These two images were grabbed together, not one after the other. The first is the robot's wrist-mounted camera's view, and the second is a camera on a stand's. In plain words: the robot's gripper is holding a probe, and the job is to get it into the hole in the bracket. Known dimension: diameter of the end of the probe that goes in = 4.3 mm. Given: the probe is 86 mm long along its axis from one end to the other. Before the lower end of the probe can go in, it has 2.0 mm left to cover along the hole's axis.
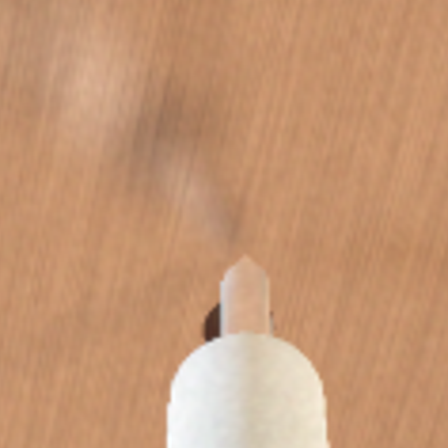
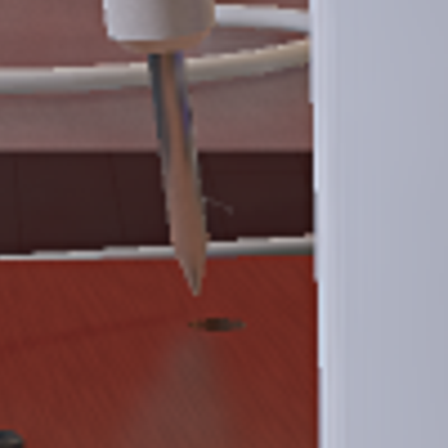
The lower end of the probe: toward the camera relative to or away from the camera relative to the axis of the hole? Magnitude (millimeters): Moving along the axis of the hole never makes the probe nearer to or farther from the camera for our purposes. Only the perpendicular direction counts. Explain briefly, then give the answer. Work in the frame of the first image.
The first image: tip at (245, 259), hole at (238, 329)
The second image: tip at (196, 295), hole at (217, 324)
Let g be the gap along the axis, d the offset away from the first image's camera, and s the offset to the right in the first image
s ≈ 2.9 mm
In the first image it looks -6.0 mm out along the axis: 0.4 g + 0.91 d - 0.01 s = -6.0
In the second image it looks 3.5 mm out along the axis: 0.98 g - 0.16 d + 0.13 s = 3.5
Solving: g = 2.0 mm, d = -7.4 mm
So: toward, 7.4 mm
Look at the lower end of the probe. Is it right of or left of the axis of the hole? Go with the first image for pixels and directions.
right
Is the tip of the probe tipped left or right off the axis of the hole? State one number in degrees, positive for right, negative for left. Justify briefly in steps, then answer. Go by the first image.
Tip at (245, 259)
30 mm back along its center line: (246, 391)
If it were straight, that would be at (294, 388)
The difference has a component of 45.5 px left
At about 12.03 px/mm, that's 45.5 / 12.03 = 3.8 mm
Its tail end leans asin(3.8 / 30) = 7° that way, so its tip points right
So: +7
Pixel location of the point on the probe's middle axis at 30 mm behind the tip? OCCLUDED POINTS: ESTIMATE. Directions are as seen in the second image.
(164, 48)
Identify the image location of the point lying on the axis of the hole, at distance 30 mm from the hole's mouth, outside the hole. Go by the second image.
(217, 72)
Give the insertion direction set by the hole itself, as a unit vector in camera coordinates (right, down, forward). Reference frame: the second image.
[-0.04, 0.97, 0.25]
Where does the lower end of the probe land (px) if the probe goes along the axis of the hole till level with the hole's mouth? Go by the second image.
(196, 311)
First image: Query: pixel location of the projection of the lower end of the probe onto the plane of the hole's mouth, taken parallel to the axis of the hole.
(242, 251)
